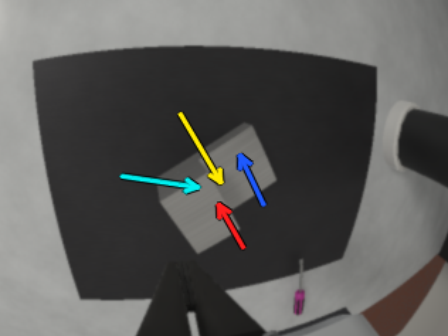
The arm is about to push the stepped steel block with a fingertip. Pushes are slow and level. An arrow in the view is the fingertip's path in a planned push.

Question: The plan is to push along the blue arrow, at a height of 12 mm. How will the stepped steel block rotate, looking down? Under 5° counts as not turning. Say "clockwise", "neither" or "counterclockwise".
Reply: counterclockwise
